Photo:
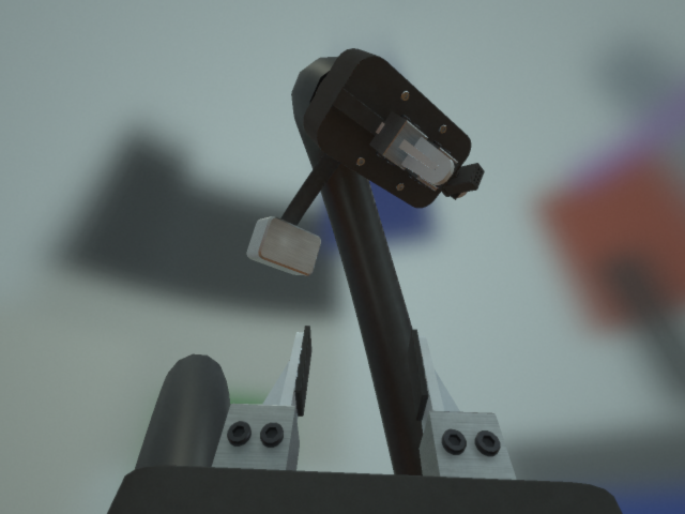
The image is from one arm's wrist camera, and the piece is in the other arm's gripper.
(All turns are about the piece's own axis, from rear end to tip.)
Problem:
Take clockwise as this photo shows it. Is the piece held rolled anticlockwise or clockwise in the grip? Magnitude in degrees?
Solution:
14 degrees clockwise
